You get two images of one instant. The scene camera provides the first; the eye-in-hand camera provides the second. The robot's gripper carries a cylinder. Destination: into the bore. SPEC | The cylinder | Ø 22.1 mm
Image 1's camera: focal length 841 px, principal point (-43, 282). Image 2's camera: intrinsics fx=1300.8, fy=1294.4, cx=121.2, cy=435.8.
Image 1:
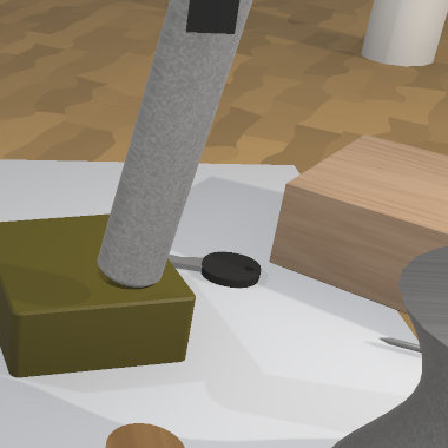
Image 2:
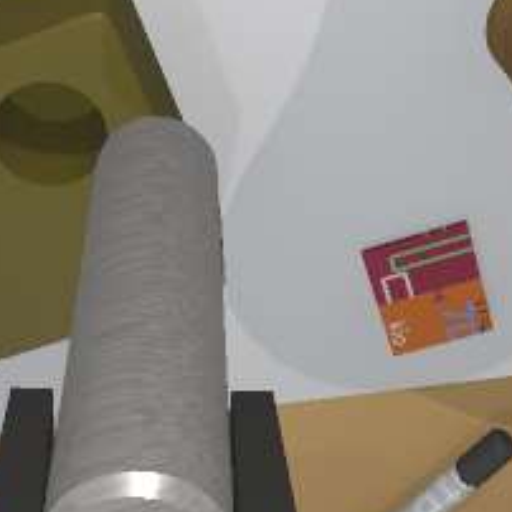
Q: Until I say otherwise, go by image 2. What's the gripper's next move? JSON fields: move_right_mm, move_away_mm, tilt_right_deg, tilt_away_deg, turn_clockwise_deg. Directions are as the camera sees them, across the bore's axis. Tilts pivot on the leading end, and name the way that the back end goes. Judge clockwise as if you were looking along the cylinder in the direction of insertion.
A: {"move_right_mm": -20.5, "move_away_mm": 1.4, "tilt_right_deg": 2, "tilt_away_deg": 9, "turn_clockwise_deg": 0}
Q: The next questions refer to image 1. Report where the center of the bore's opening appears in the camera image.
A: (128, 273)
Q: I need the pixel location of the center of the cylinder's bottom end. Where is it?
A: (127, 272)
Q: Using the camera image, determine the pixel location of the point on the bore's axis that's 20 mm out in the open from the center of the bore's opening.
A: (133, 225)
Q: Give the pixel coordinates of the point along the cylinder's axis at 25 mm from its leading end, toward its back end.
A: (147, 207)
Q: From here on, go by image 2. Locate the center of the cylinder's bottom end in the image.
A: (156, 170)
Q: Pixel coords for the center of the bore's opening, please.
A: (48, 135)
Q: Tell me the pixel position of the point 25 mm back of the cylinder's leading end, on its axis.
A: (153, 229)
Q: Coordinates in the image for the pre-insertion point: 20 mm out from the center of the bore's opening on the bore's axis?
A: (41, 192)
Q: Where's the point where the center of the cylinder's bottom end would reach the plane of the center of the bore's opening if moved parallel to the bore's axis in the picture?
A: (156, 136)
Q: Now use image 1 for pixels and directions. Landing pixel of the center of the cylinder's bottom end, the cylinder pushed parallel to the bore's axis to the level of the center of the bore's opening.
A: (124, 303)
